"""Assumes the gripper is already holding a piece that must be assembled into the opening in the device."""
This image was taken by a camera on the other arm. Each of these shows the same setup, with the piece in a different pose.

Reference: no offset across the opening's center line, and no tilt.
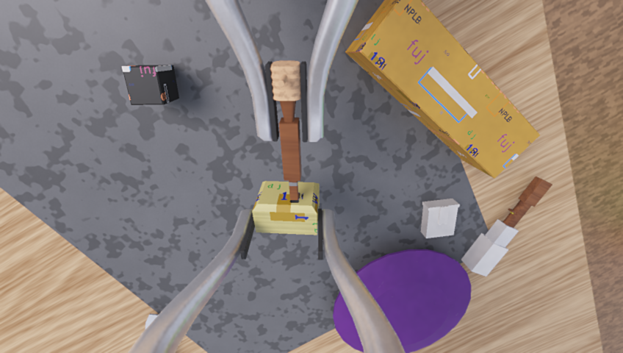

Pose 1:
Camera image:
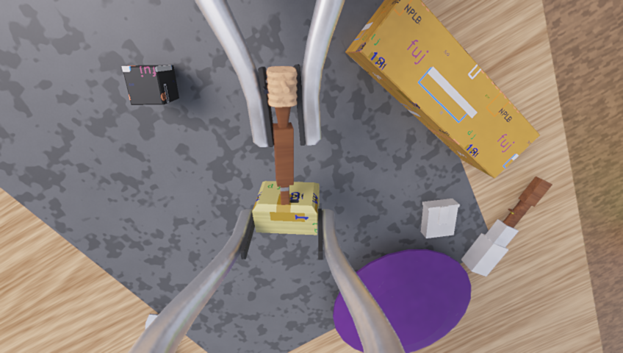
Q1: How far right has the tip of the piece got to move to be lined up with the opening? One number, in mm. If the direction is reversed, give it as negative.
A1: 4.4

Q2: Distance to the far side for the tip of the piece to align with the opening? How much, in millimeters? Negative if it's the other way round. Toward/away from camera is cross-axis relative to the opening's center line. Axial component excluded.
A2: 1.4

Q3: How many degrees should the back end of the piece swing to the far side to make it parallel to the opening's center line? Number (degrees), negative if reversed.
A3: 0.5
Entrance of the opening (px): (294,201)
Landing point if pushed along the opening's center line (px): (285,204)
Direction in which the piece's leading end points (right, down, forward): [-0.03, 0.81, 0.58]

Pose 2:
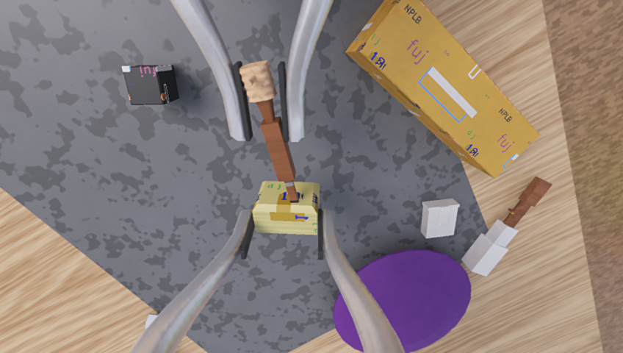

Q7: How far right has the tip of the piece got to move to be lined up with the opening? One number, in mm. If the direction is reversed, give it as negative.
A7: 0.2

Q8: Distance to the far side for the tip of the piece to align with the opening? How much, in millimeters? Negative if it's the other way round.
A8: 1.1

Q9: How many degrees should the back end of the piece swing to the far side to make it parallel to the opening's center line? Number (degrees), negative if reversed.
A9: -2.7
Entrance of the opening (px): (294,201)
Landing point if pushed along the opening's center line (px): (294,202)
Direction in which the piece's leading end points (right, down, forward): [0.20, 0.82, 0.54]

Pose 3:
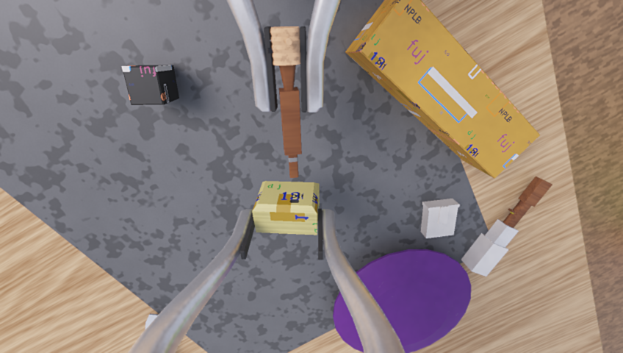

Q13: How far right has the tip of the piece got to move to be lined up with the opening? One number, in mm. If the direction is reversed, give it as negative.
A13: -0.6

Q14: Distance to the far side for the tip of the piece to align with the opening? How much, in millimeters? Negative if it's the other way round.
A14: -3.2

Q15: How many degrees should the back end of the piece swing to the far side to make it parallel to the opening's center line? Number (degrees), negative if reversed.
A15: -3.7
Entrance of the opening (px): (294,201)
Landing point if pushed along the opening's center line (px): (295,196)
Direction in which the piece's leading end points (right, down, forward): [0.02, 0.85, 0.52]

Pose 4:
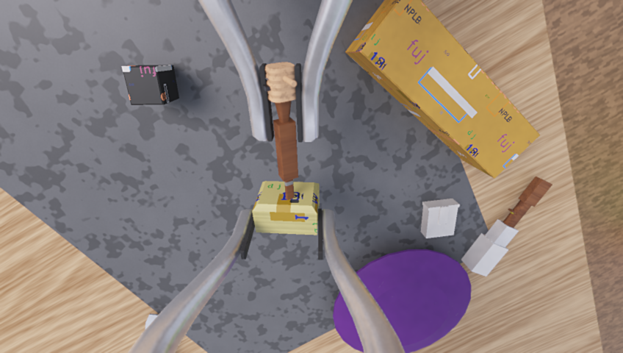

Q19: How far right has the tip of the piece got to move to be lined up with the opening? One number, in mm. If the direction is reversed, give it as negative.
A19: 1.9

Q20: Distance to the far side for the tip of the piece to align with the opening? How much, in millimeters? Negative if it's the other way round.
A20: -2.2

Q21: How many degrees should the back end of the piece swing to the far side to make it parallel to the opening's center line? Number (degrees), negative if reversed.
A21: 0.0
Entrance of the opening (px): (294,201)
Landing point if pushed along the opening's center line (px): (290,198)
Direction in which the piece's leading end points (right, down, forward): [0.01, 0.82, 0.58]

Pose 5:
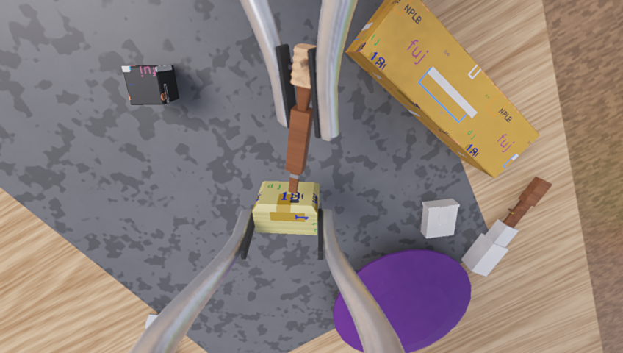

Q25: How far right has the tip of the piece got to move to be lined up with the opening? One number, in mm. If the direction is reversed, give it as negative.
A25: 0.5

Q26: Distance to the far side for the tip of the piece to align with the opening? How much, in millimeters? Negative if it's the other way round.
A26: 2.6

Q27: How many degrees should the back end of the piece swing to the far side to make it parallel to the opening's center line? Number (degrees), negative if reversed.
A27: 1.7
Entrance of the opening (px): (294,201)
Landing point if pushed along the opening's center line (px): (293,205)
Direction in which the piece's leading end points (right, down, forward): [-0.13, 0.80, 0.58]

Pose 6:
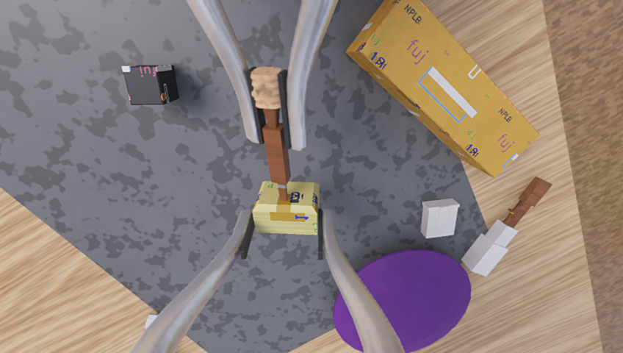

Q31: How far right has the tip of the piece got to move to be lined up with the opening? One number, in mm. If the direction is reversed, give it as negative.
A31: 4.7

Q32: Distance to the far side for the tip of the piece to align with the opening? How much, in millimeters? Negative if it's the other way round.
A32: -1.5

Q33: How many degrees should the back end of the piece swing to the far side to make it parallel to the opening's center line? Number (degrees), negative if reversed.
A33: 3.9
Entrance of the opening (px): (294,201)
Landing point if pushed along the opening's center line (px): (284,200)
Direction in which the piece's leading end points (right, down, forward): [0.04, 0.77, 0.63]

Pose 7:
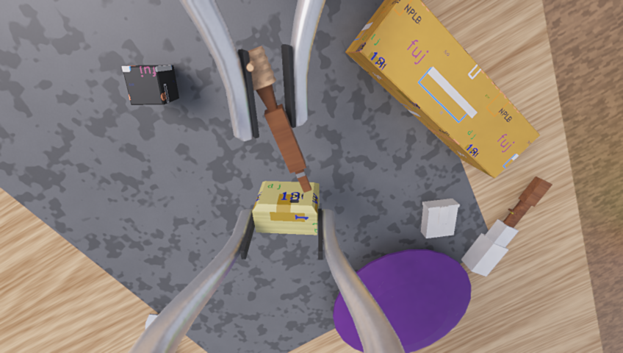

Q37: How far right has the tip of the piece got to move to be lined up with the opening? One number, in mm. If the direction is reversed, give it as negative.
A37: -6.1

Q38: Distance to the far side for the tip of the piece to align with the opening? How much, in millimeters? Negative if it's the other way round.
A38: 3.0

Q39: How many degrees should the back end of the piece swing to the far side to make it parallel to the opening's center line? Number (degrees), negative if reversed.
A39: -4.0
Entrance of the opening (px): (294,201)
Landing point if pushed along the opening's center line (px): (308,204)
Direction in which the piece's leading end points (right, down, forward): [0.32, 0.80, 0.51]
